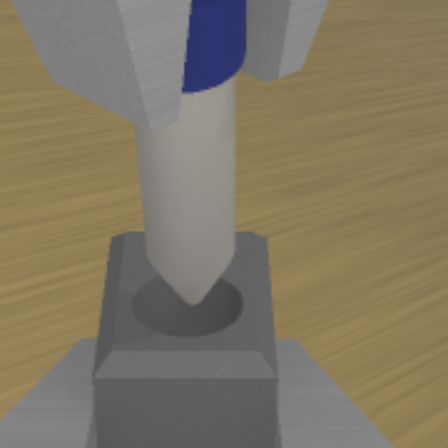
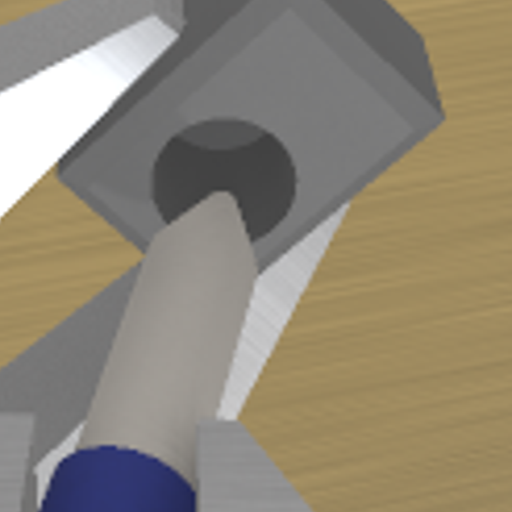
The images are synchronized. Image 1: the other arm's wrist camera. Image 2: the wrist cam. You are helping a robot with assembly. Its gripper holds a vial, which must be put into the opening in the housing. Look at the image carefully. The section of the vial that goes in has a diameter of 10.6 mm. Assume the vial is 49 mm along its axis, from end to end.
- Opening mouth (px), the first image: (187, 303)
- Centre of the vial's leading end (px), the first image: (192, 296)
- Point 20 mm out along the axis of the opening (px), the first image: (185, 163)
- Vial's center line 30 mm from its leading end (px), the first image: (184, 119)
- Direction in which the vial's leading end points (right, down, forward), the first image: [0.02, 0.61, 0.79]
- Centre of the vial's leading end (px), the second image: (222, 201)
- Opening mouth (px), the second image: (223, 184)
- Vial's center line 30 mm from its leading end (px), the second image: (151, 420)
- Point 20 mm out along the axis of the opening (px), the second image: (227, 289)
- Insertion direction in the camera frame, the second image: [0.00, -0.51, 0.86]
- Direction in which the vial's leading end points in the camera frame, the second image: [0.22, -0.65, 0.72]
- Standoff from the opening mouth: 1.7 mm
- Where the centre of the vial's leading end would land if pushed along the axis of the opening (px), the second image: (222, 193)
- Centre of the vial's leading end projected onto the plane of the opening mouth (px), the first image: (192, 306)

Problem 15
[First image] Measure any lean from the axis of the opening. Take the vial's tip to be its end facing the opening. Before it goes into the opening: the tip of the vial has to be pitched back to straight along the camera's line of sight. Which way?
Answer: Toward the lens

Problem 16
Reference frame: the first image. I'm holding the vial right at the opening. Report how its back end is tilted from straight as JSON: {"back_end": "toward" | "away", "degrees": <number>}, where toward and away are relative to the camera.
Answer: {"back_end": "toward", "degrees": 16.8}

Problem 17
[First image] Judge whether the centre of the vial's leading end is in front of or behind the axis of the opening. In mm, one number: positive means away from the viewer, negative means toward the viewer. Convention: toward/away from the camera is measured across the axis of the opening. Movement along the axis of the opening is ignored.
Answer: -0.8

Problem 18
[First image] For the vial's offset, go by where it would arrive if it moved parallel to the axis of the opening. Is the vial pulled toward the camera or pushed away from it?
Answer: pulled

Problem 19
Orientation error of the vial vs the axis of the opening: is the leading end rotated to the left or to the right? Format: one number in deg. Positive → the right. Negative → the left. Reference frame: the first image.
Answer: 1.3

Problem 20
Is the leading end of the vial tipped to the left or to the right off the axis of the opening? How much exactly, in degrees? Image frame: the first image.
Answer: Right, 1.3°
